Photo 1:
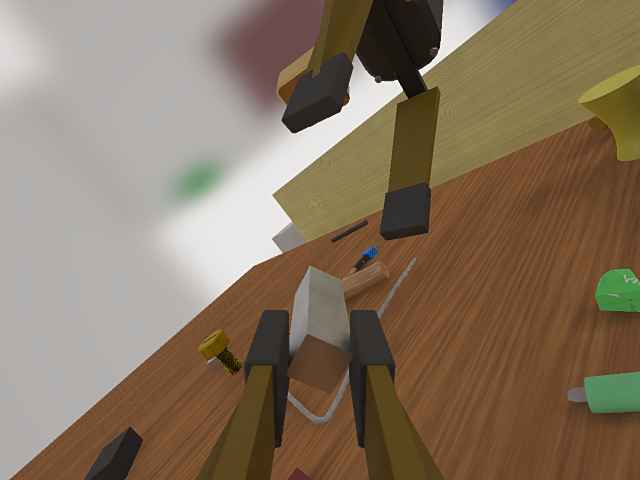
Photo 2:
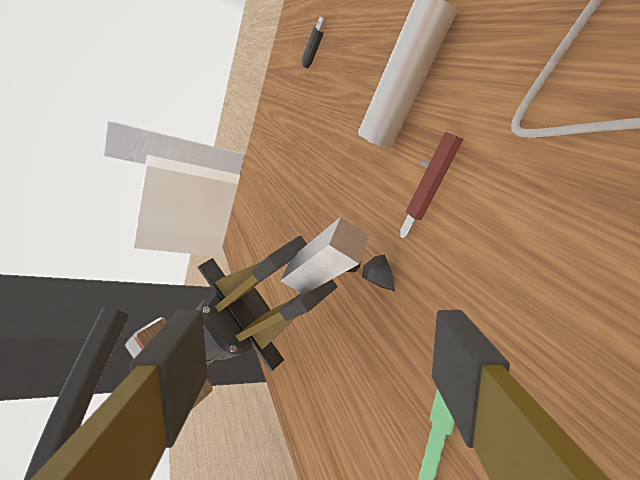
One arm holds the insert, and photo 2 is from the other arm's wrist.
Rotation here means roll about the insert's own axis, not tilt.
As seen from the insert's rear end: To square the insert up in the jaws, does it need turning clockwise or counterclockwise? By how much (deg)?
Counterclockwise, 26°
